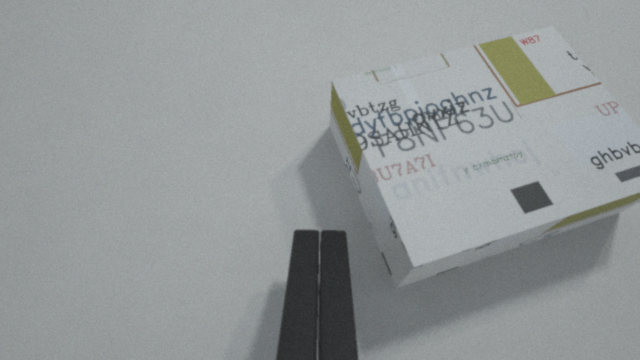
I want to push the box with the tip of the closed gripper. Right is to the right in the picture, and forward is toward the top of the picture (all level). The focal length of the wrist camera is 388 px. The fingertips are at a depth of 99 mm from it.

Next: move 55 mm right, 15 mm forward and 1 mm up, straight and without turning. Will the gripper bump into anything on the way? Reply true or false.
true

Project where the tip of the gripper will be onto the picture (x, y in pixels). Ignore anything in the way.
(523, 191)
